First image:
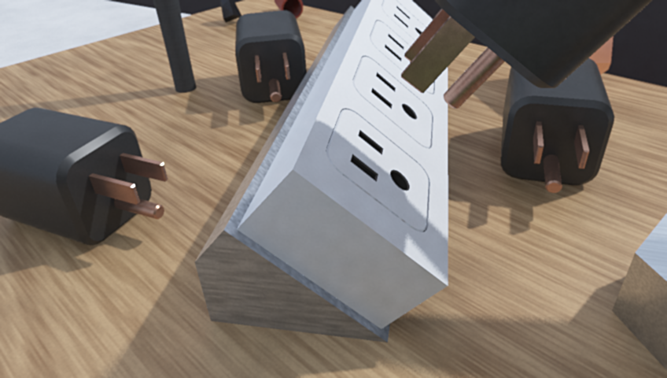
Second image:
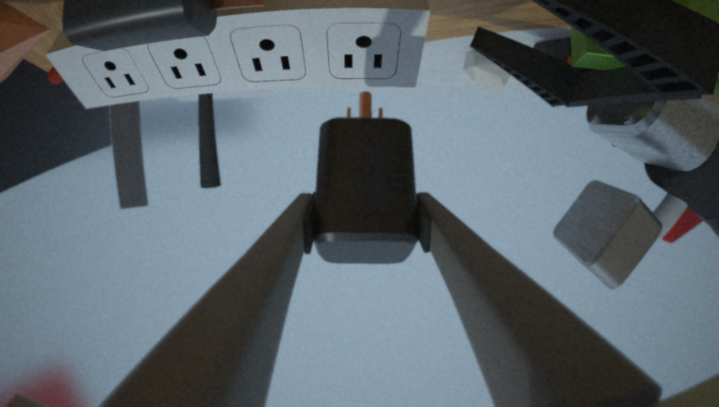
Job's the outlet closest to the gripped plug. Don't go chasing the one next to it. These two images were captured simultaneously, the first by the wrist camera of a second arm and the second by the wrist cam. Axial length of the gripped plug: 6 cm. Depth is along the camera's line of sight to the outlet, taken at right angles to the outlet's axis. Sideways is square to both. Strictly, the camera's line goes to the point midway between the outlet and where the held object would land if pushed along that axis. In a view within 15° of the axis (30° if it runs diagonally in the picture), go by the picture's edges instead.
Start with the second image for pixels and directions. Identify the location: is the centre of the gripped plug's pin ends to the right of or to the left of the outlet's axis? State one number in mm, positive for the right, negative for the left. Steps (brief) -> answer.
Tip at [365, 103], outlet at [363, 52]
Gap along the axis ≈ 23.6 mm
Pushed straight in, it lands at [363, 63]
Its miss has a component of 0.1 px to the right
Scale that way ≈ 2.34 px/mm
Offset = 0.1 / 2.34 = 0.0 mm
So: 0.0
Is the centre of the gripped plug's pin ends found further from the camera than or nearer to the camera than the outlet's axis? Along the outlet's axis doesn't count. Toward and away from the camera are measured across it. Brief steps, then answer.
The second image: tip at [365, 103], outlet at [363, 52]
The first image: tip at [429, 87], outlet at [383, 166]
Let g be the gap along the axis, d the offset away from the second image's camera, and s the offset to the right in the second image
s ≈ 0.0 mm
In the second image it looks 20.4 mm out along the axis: 0.65 g + 0.76 d = 20.4
In the first image it looks 19.9 mm out along the axis: 0.89 g - 0.17 d - 0.43 s = 19.9
Solving: g = 23.6 mm, d = 6.6 mm
So: further
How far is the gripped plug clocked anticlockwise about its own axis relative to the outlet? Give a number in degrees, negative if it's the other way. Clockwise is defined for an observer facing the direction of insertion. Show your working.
Across its tip, its midline runs from [347, 103] to [383, 104]
Matched to the outlet, that would run from [347, 103] to [383, 104]
So it's rolled about 0°
So: 0
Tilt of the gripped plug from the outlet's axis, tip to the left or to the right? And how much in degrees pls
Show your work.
Tip at [365, 103]
50 mm back along its center line: [365, 224]
If it were straight, that would be at [368, 221]
The difference has a component of 3.2 px to the left
At about 3.04 px/mm, that's 3.2 / 3.04 = 1.1 mm
Its tail end leans asin(1.1 / 50) = 1° that way, so its tip points to the right
So: 1° right
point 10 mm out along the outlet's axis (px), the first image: [409, 141]
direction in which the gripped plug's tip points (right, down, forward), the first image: [-0.57, 0.62, 0.54]
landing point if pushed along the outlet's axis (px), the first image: [363, 151]
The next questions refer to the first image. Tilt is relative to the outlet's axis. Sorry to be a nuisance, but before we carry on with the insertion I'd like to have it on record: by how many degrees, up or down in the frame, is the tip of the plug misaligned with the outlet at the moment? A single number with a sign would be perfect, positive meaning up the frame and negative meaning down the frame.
-3°
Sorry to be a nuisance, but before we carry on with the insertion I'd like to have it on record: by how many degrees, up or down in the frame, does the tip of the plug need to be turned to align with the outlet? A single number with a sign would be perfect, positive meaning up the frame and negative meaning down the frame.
+3°
